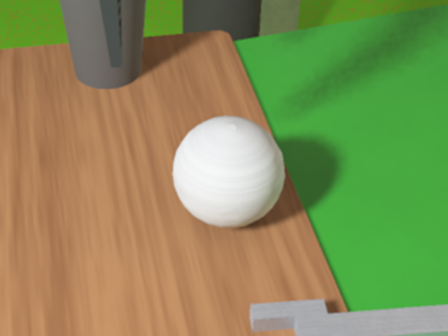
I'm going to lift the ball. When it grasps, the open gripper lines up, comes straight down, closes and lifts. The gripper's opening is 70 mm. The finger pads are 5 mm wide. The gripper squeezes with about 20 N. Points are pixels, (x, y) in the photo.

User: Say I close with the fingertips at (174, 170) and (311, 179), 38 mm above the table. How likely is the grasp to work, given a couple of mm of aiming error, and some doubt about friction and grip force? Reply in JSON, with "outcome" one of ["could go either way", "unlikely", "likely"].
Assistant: {"outcome": "could go either way"}
